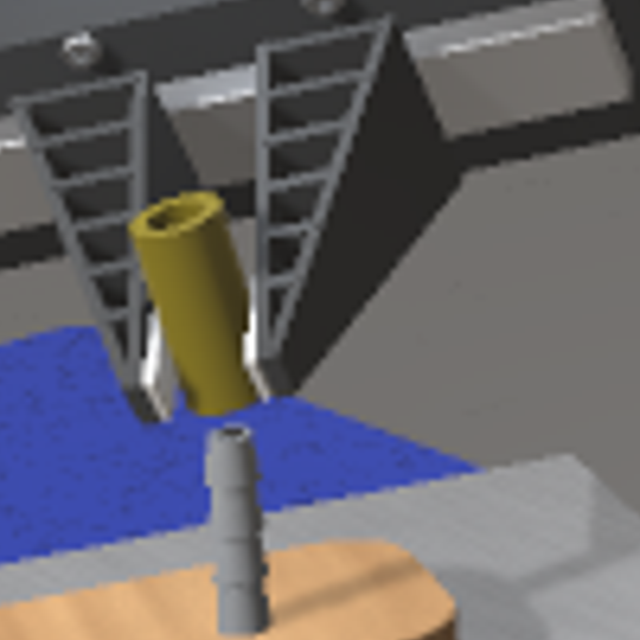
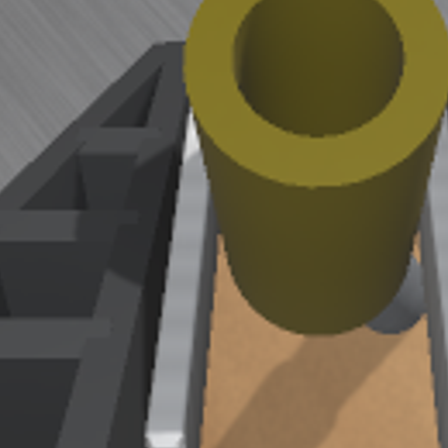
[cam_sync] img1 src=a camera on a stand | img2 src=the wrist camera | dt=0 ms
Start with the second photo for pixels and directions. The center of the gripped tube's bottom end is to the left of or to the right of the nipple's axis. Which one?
Left

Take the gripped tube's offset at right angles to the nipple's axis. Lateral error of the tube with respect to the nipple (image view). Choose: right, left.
Left

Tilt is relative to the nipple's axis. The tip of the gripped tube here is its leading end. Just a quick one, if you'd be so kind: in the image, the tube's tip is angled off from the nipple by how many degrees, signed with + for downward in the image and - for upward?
+9°

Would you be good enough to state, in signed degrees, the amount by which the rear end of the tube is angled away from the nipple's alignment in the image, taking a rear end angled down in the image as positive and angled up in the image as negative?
-9°

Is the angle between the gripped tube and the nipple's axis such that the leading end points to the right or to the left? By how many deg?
Left, 10 degrees

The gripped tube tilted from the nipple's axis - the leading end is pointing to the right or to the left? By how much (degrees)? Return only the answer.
Left, 10 degrees
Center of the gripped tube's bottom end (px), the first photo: (232, 394)
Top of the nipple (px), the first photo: (229, 433)
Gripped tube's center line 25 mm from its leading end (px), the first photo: (177, 221)
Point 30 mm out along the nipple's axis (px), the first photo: (211, 208)
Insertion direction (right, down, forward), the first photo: [0.05, 0.99, 0.14]
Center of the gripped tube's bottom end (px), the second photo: (318, 238)
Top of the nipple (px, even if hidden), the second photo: (344, 250)
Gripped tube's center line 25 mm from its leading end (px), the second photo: (318, 63)
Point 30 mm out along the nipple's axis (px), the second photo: (236, 155)
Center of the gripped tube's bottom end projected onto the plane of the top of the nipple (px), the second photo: (332, 249)
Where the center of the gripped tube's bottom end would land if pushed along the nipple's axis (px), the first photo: (235, 433)

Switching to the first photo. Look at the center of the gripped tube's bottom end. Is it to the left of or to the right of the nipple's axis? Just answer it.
Right

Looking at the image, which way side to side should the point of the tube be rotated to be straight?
Left

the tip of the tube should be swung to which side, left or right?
left
